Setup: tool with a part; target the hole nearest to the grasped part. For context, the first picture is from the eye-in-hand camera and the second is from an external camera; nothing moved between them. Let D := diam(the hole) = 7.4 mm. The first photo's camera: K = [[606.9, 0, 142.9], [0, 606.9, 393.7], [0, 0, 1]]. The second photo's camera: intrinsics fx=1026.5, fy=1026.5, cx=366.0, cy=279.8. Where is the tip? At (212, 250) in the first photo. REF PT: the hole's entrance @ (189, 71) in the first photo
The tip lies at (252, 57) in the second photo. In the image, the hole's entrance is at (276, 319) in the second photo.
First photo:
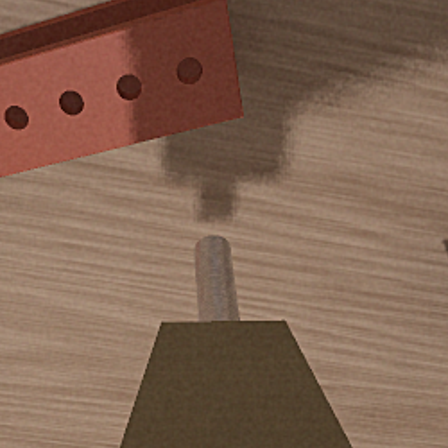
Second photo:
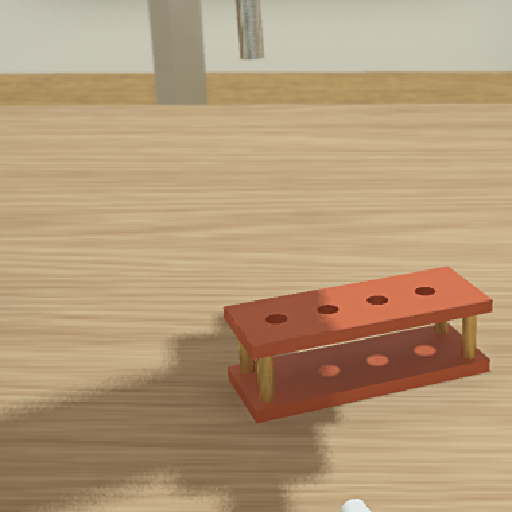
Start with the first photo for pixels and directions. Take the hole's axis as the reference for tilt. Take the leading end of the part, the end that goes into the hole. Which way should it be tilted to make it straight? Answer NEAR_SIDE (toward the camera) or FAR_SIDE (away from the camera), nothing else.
FAR_SIDE

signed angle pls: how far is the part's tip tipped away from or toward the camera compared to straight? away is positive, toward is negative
-2°
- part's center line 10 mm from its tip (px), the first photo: (215, 285)
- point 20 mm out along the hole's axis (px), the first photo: (190, 102)
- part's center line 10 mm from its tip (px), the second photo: (249, 22)
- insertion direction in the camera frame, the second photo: [0.01, 0.92, 0.40]
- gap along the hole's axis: 84 mm
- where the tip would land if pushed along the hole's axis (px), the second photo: (266, 320)
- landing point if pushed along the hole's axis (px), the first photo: (201, 70)
